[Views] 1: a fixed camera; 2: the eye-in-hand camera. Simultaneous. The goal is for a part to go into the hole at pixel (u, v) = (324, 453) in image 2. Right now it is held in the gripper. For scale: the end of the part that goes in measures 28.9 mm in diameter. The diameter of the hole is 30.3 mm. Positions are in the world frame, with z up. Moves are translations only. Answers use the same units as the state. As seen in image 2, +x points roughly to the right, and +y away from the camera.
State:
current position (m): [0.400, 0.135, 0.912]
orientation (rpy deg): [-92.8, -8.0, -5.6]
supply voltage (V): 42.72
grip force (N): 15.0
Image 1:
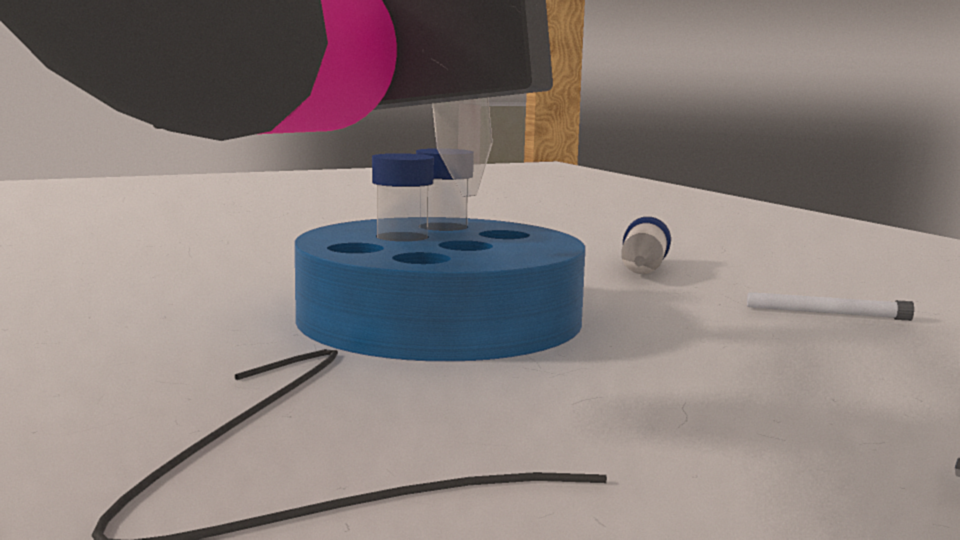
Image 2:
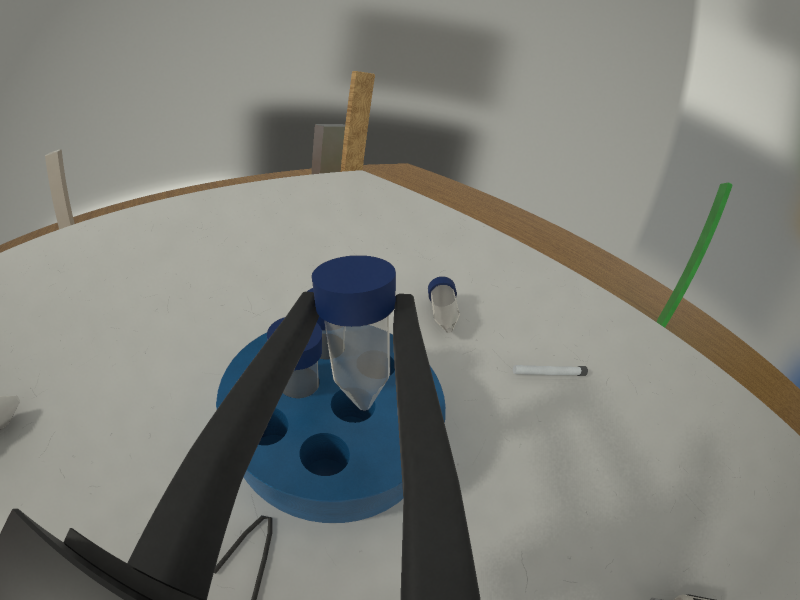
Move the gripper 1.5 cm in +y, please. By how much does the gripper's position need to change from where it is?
[0.000, 0.015, 0.000]
